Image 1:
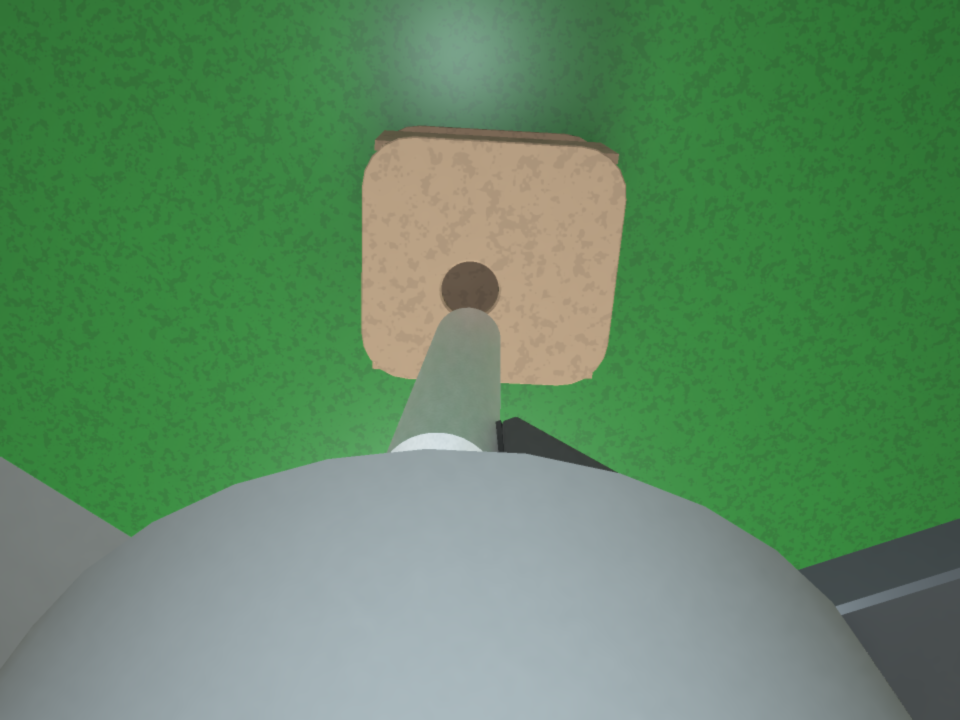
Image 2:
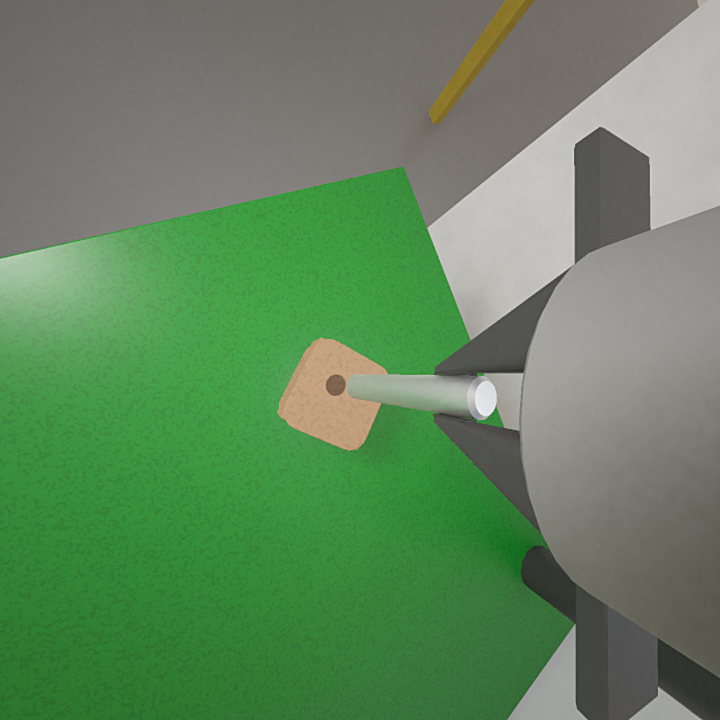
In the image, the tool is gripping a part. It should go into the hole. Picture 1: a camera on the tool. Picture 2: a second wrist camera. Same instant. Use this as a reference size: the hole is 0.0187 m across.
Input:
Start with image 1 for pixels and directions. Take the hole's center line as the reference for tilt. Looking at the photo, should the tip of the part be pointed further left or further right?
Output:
It should be pointed further left.
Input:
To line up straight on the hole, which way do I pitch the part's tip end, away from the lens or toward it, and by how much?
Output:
Toward the lens, 8°
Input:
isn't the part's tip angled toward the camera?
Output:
no
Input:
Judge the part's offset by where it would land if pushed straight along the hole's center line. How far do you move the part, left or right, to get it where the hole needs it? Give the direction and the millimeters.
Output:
1 mm right
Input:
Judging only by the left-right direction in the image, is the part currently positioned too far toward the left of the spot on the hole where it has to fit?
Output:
Yes
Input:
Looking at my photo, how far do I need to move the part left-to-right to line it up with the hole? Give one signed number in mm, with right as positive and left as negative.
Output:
+1 mm
